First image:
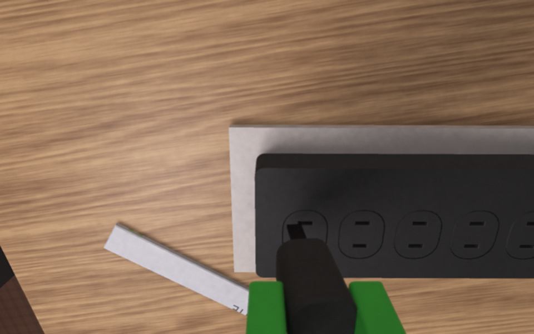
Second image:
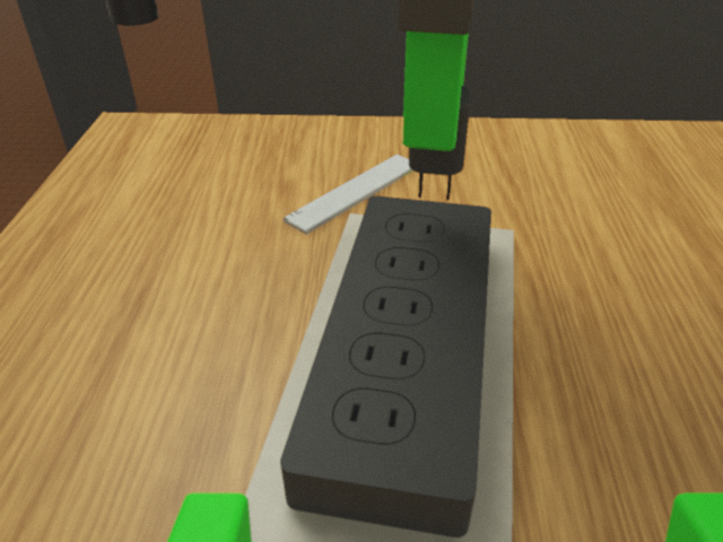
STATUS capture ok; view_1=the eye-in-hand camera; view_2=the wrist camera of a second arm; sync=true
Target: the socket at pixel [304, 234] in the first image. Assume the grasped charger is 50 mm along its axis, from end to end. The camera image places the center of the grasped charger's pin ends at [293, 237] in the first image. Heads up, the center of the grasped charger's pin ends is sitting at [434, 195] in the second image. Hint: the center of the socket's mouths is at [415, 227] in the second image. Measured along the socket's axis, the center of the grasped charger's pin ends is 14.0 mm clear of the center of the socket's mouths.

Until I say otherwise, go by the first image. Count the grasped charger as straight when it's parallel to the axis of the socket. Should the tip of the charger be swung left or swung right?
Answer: It should be swung right.
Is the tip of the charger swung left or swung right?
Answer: It's swung left.
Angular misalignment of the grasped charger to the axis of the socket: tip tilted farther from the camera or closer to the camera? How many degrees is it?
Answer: 1° closer
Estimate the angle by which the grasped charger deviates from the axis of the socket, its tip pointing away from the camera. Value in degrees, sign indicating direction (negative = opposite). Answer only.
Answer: -1
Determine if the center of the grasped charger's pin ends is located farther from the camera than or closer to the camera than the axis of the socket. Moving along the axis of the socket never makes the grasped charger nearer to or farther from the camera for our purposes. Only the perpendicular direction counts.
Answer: closer
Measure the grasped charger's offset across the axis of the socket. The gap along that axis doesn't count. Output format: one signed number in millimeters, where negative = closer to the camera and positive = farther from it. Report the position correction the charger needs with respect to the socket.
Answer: 8
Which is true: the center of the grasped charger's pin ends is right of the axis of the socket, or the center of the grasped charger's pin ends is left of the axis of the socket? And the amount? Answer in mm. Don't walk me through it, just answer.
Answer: 5 mm left
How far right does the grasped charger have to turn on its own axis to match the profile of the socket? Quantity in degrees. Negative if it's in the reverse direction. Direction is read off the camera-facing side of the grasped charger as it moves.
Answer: 0
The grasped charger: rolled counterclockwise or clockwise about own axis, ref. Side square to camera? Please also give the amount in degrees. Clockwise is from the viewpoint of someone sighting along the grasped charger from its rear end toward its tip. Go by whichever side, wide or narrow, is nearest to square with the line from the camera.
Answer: 17° clockwise
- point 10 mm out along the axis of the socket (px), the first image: [307, 246]
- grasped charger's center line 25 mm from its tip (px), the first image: [305, 275]
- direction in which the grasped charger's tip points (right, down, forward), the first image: [-0.11, -0.35, 0.93]
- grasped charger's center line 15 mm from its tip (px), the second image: [436, 168]
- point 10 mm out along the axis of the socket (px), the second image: [416, 209]
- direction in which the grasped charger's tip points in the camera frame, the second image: [0.02, 0.70, 0.71]
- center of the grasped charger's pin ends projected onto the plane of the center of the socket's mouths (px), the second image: [432, 220]
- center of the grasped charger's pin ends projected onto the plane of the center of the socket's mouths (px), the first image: [291, 221]
